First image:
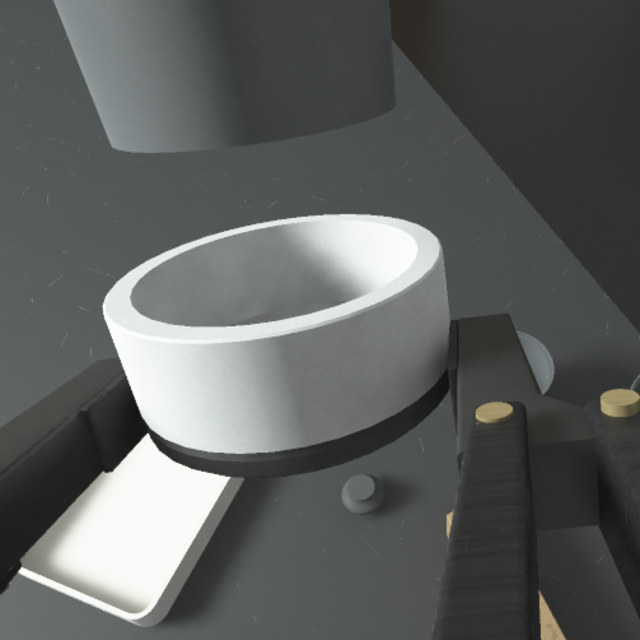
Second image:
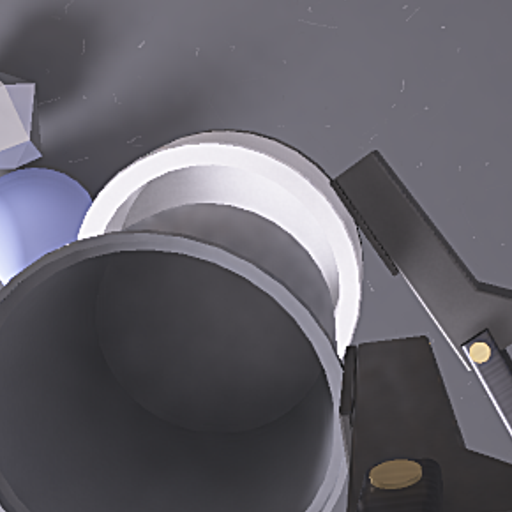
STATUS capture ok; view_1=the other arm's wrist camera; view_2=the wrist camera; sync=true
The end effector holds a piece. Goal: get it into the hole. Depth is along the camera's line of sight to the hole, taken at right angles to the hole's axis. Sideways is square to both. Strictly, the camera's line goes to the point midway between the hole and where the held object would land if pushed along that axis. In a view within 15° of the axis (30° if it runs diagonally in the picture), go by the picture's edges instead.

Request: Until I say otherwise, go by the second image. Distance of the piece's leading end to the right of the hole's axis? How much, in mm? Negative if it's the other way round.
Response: 2.8

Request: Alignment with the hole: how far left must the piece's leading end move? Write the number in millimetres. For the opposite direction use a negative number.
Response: 2.8

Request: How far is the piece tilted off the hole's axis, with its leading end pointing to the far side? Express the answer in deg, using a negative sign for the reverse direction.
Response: 0

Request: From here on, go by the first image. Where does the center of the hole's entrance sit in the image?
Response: (278, 264)

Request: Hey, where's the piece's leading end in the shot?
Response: (258, 120)

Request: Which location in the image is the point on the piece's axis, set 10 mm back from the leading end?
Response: (242, 50)

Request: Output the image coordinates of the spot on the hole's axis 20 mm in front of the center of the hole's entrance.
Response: (251, 148)

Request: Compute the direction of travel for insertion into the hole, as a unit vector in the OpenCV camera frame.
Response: [0.10, 0.87, 0.48]

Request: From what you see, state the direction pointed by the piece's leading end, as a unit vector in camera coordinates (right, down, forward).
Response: [0.10, 0.87, 0.48]

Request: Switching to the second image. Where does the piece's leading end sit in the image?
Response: (214, 325)

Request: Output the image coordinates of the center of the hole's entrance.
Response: (217, 289)

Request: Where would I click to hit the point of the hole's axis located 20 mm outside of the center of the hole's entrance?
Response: (200, 317)

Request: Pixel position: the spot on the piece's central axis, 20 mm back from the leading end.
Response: (193, 362)

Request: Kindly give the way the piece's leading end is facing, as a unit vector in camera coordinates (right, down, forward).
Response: [-0.01, -0.36, 0.93]

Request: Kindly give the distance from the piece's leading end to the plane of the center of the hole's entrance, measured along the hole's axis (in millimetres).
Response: 24.4

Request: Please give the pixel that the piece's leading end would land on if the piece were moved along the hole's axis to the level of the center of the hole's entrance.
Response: (233, 289)

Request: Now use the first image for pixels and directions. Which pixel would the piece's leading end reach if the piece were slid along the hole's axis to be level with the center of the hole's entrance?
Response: (290, 266)

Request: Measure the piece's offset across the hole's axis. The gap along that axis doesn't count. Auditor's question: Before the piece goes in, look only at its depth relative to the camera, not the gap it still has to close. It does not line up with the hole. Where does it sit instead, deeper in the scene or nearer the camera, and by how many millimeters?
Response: Nearer the camera, 2.6 mm

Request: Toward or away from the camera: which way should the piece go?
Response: Away from the camera
